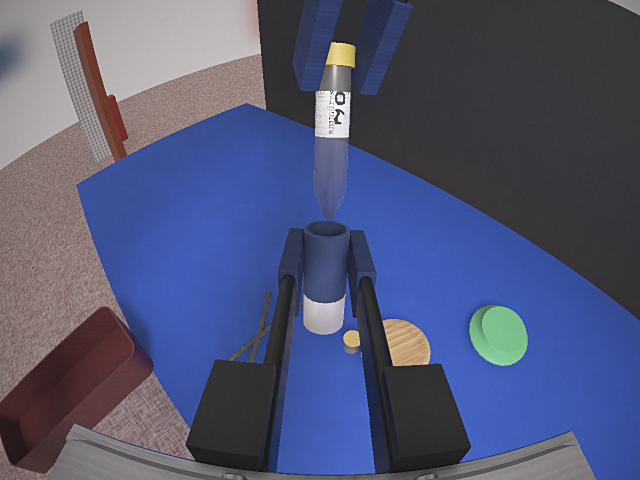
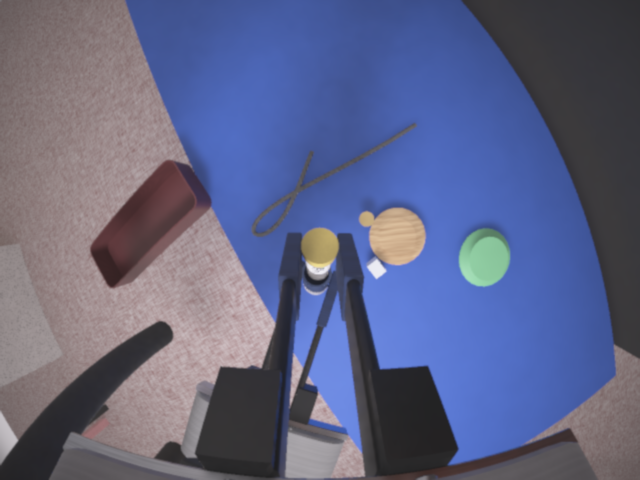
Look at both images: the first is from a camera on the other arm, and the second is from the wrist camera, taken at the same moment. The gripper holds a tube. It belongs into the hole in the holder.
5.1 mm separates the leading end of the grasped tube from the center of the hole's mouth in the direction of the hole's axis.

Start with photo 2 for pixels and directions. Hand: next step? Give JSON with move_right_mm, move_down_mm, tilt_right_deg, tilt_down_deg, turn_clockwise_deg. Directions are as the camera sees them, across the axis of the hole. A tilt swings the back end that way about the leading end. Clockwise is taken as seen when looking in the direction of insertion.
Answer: {"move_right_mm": -0.7, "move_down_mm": -0.2, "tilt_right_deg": 0, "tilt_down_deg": 0, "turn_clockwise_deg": 0}
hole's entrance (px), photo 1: x=327, y=228
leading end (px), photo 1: x=329, y=218
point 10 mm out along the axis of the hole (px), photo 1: x=327, y=208
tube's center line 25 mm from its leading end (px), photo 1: x=330, y=166
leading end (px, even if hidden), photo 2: x=317, y=272
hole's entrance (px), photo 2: x=316, y=273
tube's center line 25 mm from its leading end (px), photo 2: x=318, y=266
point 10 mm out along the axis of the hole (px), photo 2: x=316, y=270
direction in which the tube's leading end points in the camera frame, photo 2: [-0.02, 0.26, 0.96]
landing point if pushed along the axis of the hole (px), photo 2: x=317, y=273
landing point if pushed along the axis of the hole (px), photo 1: x=328, y=228
